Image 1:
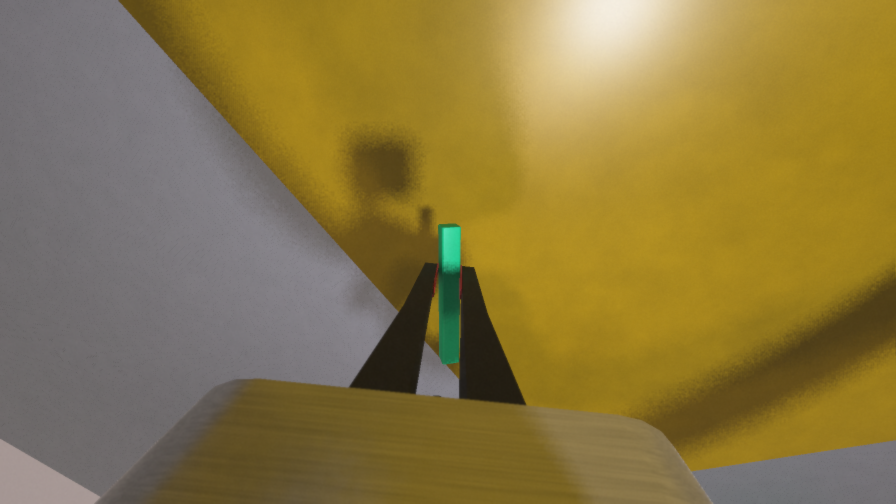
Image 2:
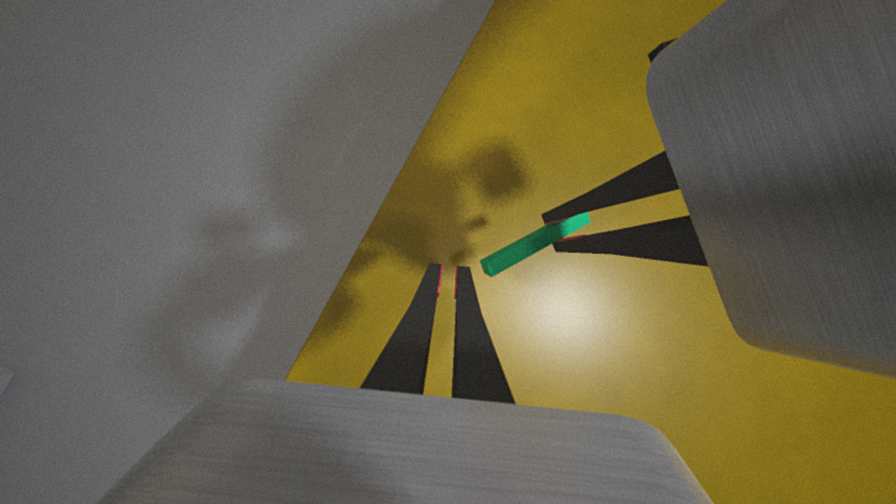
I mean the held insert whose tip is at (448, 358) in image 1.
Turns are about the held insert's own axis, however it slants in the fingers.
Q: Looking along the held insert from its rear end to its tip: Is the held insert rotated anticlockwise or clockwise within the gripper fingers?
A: anticlockwise
